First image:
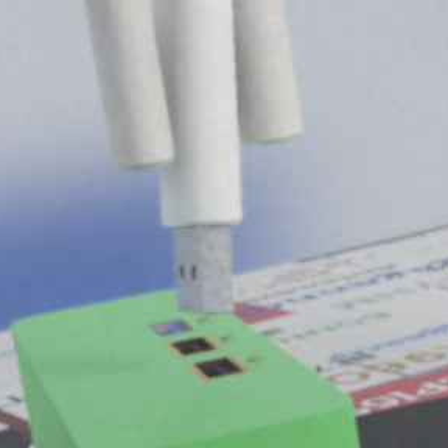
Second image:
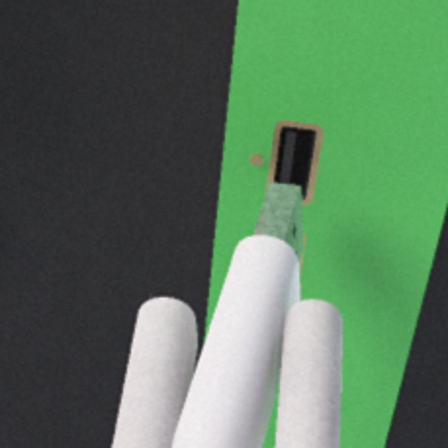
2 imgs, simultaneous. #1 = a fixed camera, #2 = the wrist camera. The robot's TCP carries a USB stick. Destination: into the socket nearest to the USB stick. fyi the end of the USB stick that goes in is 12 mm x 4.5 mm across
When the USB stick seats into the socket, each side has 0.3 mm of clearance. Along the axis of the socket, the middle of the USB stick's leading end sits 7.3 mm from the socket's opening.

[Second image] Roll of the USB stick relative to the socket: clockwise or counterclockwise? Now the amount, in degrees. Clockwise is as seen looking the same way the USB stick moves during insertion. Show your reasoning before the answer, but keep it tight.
Across its tip, its midline runs from (271, 213) to (302, 217)
Matched to the socket, that would run from (271, 211) to (302, 218)
So it's rolled about 8° counterclockwise
Final answer: Counterclockwise, 8°

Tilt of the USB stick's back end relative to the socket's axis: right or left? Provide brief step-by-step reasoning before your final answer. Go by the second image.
Tip at (287, 215)
30 mm back along its center line: (239, 376)
If it were straight, that would be at (275, 367)
The difference has a component of 35.3 px left
At about 8.05 px/mm, that's 35.3 / 8.05 = 4.4 mm
Its back end leans asin(4.4 / 30) = 8° that way, so its tip points right
Final answer: Left

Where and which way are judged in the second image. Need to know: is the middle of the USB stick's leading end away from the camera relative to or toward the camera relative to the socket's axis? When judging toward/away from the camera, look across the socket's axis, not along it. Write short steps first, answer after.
The second image: tip at (287, 215), socket at (293, 163)
The first image: tip at (205, 312), socket at (217, 367)
Let g be the gap along the axis, d the offset away from the second image's camera, and s the offset to the right in the second image
s ≈ -0.3 mm
In the second image it looks 7.2 mm out along the axis: 0.59 g + 0.8 d = 7.2
In the first image it looks 7.8 mm out along the axis: 0.98 g + 0.19 d - 0.04 s = 7.8
Solving: g = 7.2 mm, d = 3.7 mm
Final answer: Away

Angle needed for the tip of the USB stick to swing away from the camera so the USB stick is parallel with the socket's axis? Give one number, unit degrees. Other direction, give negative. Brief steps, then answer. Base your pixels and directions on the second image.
Tip at (287, 215)
30 mm back along its center line: (239, 376)
If it were straight, that would be at (275, 367)
The difference has a component of 14.3 px away from the camera
At about 5.6 px/mm, that's 14.3 / 5.6 = 2.6 mm
Its back end leans asin(2.6 / 30) = 5° that way, so its tip points toward the camera
Final answer: 5
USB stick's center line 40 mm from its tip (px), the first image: (192, 19)
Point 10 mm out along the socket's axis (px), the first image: (205, 296)
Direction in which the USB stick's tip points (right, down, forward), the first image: [0.04, 1.00, 0.09]
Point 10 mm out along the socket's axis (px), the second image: (290, 207)
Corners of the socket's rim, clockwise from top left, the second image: (281, 125), (317, 130), (305, 200), (271, 196)
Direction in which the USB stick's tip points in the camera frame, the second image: [0.18, -0.74, 0.65]
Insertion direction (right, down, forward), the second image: [0.03, -0.70, 0.71]
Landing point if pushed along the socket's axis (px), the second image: (289, 183)
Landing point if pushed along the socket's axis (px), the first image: (213, 363)
